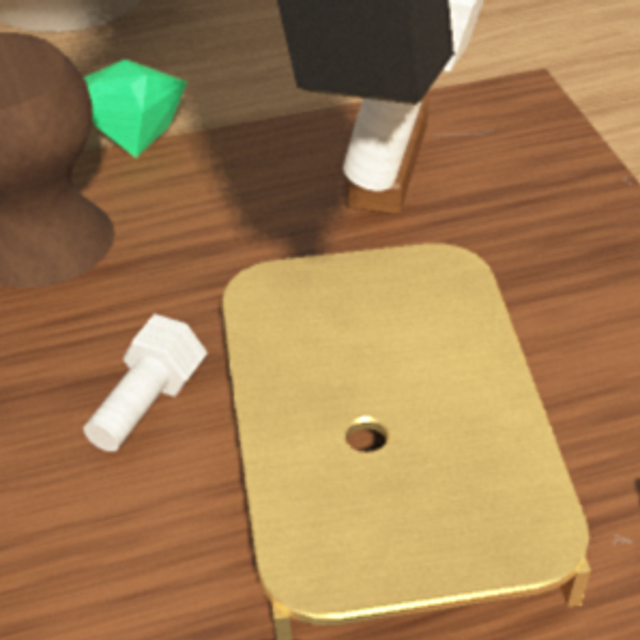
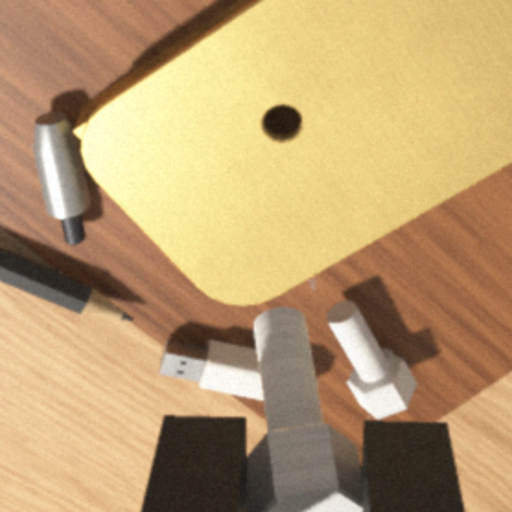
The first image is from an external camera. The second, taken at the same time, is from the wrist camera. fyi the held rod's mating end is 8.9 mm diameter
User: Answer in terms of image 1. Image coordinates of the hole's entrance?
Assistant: (366, 435)

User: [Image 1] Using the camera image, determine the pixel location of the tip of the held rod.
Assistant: (369, 172)

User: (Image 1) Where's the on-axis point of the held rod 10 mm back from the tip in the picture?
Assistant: (385, 120)

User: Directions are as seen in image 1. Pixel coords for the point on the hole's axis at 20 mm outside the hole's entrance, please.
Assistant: (366, 370)

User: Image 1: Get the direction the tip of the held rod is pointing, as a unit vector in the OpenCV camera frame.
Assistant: [-0.28, 0.57, 0.77]

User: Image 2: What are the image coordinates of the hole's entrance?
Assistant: (282, 123)

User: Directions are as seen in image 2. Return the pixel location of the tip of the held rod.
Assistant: (279, 323)

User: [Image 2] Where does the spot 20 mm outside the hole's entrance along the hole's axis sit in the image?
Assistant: (285, 167)

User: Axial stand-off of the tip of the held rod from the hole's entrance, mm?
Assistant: 68.9 mm

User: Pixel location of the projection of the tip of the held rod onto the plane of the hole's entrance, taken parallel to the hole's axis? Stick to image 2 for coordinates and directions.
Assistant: (273, 131)

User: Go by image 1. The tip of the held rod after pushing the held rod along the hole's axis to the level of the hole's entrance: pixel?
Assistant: (370, 444)

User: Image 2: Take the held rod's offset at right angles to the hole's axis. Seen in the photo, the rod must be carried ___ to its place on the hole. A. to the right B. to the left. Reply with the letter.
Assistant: A

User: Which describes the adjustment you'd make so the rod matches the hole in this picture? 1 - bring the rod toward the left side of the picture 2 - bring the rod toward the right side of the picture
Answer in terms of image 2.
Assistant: 2

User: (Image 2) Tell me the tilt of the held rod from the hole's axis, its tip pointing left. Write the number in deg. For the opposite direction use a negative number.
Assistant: 5

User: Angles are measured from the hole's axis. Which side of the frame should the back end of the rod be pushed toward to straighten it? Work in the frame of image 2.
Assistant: Left

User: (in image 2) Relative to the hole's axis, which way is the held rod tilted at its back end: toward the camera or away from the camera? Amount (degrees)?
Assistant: Away, 14 degrees

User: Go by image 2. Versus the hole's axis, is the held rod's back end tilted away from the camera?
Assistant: Yes

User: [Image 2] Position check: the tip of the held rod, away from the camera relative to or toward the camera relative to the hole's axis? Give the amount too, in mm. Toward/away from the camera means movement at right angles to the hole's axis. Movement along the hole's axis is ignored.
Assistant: Away, 1.9 mm

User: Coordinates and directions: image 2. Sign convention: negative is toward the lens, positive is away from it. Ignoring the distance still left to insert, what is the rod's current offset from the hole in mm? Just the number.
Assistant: 1.9
